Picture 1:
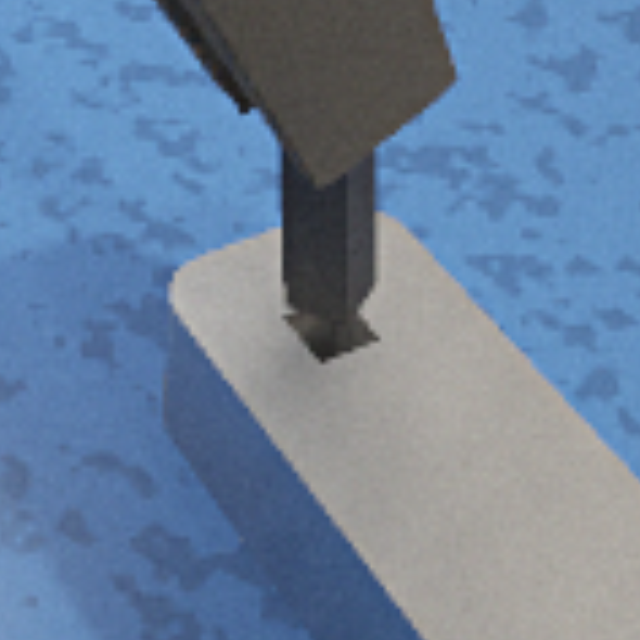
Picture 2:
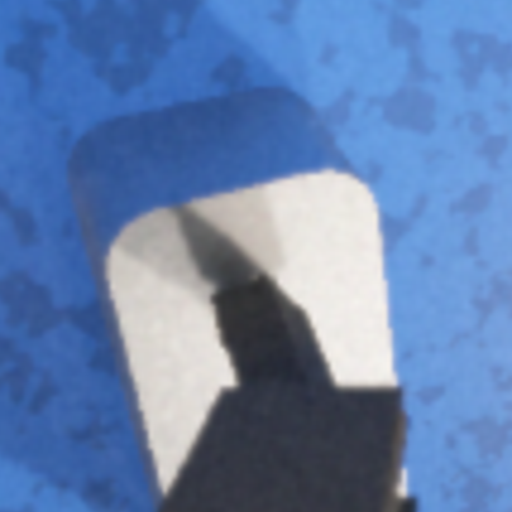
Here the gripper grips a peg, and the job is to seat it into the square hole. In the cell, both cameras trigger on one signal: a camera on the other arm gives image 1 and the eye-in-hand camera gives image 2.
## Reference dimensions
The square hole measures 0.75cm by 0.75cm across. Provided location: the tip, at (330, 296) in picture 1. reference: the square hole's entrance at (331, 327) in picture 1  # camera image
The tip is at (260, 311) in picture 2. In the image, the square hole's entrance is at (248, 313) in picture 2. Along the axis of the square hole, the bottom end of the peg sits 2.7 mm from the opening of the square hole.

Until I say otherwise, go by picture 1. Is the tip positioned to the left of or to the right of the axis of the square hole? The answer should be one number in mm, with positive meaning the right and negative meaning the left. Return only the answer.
-0.5
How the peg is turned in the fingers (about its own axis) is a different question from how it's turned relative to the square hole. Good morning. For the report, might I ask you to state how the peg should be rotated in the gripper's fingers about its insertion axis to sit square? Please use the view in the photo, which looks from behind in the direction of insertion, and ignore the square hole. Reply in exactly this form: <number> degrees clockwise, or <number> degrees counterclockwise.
31 degrees clockwise
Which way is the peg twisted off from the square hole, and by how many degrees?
Counterclockwise, 31°
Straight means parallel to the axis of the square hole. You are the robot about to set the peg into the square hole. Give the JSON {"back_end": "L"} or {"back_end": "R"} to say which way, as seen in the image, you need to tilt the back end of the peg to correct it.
{"back_end": "R"}
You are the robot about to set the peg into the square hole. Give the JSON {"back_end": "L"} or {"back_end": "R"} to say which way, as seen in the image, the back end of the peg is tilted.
{"back_end": "L"}
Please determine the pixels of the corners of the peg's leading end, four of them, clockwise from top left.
(314, 264), (377, 285), (347, 330), (284, 307)
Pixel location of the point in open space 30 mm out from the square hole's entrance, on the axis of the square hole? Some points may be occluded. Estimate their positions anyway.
(362, 113)
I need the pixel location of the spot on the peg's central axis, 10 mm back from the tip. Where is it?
(329, 227)
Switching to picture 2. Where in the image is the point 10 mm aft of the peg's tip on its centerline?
(279, 361)
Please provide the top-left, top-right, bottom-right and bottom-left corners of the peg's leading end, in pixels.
(212, 311), (264, 269), (307, 311), (256, 351)
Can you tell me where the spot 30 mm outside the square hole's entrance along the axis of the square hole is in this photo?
(336, 482)
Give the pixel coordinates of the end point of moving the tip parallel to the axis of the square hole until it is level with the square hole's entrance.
(253, 298)
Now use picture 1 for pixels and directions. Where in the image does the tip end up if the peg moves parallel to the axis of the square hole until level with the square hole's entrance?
(328, 314)
